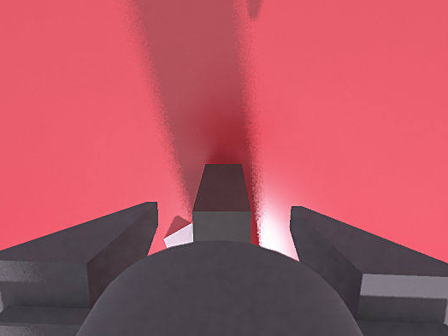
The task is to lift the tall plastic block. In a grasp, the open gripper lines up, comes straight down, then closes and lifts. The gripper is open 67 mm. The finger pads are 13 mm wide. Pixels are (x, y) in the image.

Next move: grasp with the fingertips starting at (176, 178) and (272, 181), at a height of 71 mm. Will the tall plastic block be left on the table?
No
